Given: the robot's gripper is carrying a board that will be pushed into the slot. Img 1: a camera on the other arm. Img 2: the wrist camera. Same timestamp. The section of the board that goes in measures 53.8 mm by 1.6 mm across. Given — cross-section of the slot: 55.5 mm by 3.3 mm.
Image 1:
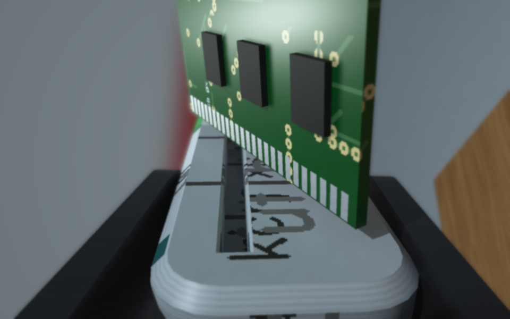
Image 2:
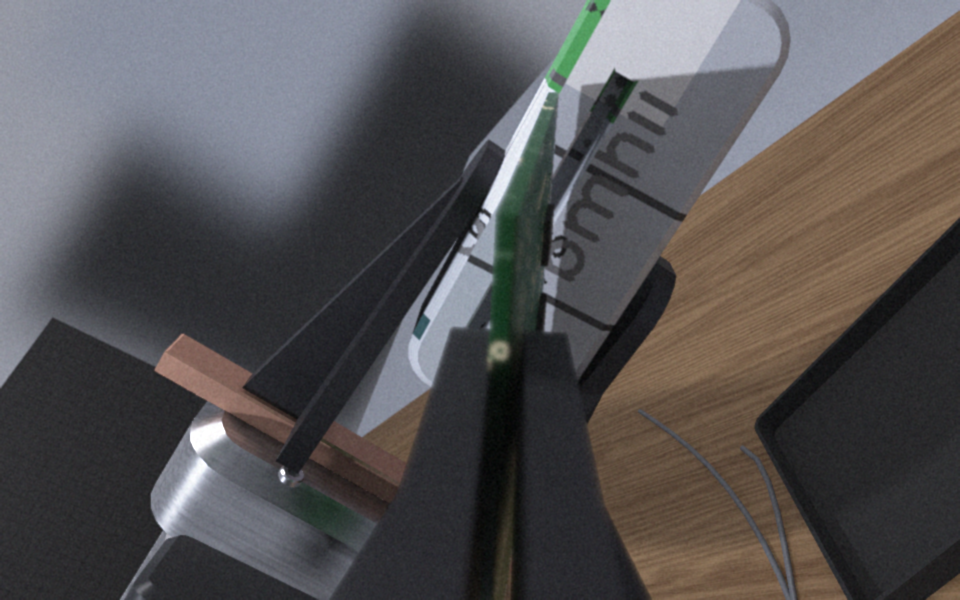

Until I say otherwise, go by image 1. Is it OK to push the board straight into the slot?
Not yet. Tilt the board's rear end 4 degrees right and 4 degrees away from the camera, pivoting on its leading end. Twist it 25 degrees clockwise, as seen from its rear end. Shift the board 2.8 mm left and 3.3 mm away from the camera. Then guide it straight in.

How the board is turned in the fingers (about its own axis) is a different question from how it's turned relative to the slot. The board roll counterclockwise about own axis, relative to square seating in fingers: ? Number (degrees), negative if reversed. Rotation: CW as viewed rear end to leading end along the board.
-1
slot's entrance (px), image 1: x=234, y=160
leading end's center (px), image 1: x=250, y=150
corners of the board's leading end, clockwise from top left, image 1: x=192, y=112, x=199, y=110, x=362, y=223, x=351, y=228
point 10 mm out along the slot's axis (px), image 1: x=233, y=105
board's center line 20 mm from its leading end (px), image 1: x=241, y=25
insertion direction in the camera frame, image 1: [-0.01, 0.93, 0.36]
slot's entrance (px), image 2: x=535, y=230
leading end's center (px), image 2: x=540, y=260
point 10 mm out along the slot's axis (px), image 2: x=537, y=248
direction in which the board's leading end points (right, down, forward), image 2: [0.14, -0.39, 0.91]
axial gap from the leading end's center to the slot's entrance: 3.0 mm
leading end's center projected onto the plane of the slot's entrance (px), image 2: x=540, y=254
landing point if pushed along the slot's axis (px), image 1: x=250, y=167
